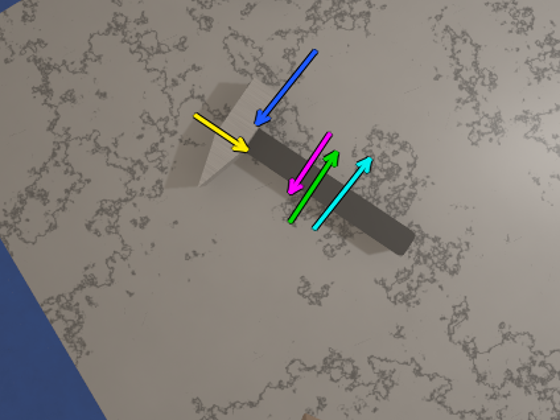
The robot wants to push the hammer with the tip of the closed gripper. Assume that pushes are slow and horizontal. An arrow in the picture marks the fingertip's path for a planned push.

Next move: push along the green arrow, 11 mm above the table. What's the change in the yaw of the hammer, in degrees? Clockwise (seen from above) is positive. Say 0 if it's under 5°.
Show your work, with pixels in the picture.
The push goes from (290, 221) to (335, 153).
In the picture, it goes mostly up.
The center of mass is at (250, 134).
The push's line passes right of the center of mass.
Pushing up, right of the center of mass, turns it counterclockwise.
Answer: -38
